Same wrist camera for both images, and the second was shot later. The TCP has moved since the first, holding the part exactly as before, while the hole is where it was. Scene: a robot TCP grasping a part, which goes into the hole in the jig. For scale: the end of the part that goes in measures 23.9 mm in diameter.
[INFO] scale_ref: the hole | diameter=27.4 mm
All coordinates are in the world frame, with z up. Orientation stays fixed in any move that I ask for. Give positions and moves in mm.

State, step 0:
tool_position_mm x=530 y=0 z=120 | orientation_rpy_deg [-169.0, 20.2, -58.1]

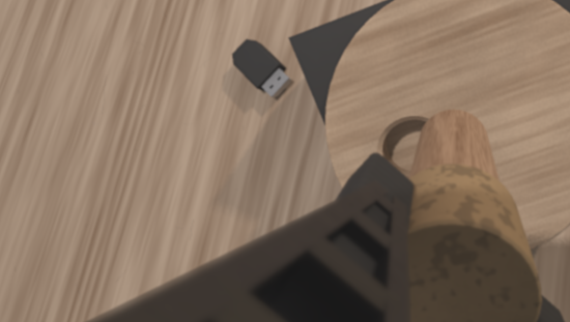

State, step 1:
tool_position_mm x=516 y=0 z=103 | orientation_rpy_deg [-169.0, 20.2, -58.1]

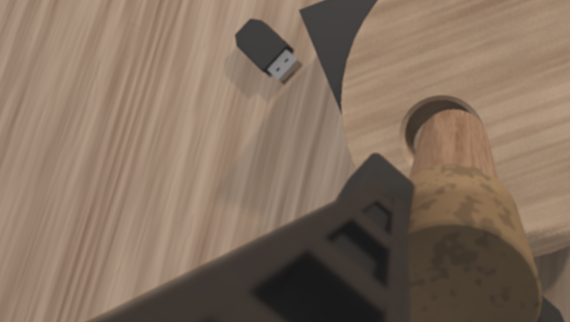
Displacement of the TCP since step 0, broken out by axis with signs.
x=-14 y=0 z=-17
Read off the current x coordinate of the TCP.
516 mm
